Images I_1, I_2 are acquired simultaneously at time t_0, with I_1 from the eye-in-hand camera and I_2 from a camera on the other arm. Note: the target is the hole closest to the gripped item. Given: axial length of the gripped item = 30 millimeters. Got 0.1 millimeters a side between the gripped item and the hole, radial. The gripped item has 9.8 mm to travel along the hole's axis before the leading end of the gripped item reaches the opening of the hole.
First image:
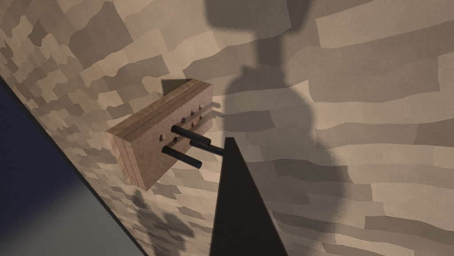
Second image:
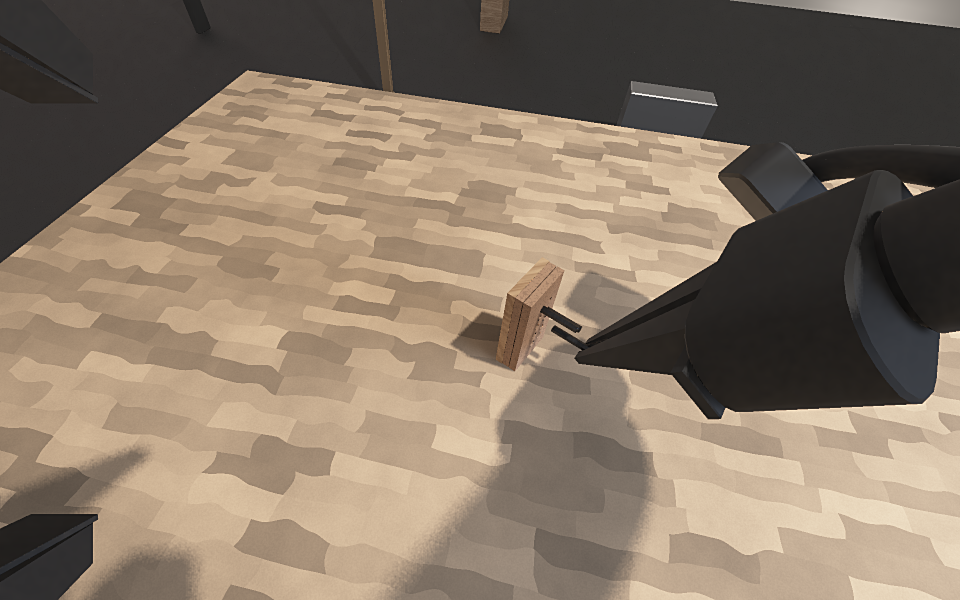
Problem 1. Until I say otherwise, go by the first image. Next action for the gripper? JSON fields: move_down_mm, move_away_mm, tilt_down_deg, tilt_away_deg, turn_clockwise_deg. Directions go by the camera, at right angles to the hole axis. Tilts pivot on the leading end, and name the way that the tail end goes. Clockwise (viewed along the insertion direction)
{"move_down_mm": 2.6, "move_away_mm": -1.2, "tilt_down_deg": 3, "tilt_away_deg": 0, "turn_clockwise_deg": 0}
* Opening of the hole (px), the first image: [175, 139]
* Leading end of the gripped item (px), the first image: [191, 141]
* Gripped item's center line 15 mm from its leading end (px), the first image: [213, 149]
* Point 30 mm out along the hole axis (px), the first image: [218, 158]
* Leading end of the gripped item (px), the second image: [552, 327]
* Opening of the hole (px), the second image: [539, 318]
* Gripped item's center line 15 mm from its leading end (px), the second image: [573, 340]
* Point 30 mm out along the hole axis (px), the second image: [581, 343]
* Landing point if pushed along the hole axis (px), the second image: [539, 319]
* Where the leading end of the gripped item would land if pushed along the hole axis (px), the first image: [178, 136]

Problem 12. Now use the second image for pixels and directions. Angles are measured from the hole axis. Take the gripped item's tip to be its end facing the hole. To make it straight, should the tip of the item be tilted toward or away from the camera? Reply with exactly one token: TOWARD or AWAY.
AWAY

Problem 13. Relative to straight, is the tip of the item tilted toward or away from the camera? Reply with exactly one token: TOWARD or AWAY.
TOWARD
